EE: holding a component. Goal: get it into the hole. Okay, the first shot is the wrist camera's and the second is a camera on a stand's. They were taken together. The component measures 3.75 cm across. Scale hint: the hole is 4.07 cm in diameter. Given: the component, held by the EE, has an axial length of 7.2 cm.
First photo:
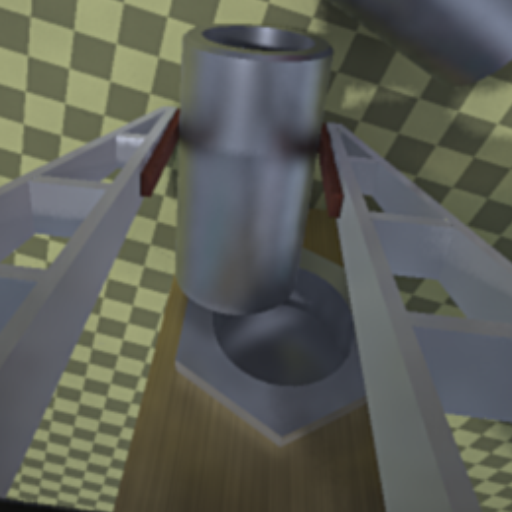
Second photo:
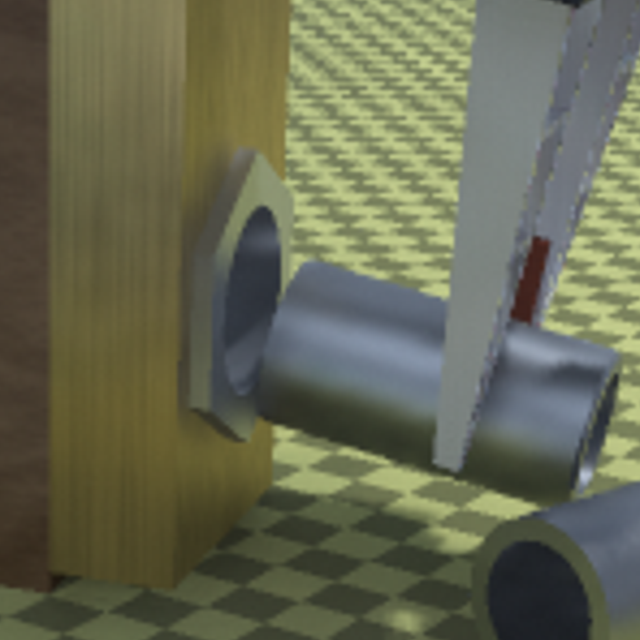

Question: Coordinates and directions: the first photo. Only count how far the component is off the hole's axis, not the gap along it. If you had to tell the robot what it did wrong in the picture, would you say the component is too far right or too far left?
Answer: I'd say it's too far left.
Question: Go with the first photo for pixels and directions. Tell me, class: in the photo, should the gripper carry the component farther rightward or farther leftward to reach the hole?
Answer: It should carry it farther rightward.
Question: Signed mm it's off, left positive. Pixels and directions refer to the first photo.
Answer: 15.0 mm
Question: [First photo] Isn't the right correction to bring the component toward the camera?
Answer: Yes
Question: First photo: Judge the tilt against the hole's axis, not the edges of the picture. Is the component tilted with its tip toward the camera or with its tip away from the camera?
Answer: It's tilted 8.9° with its tip toward the camera.
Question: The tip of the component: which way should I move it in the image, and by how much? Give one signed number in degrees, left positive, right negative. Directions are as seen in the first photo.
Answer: -1.8°
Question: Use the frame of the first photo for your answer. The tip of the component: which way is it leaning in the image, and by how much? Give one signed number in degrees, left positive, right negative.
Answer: 1.8°
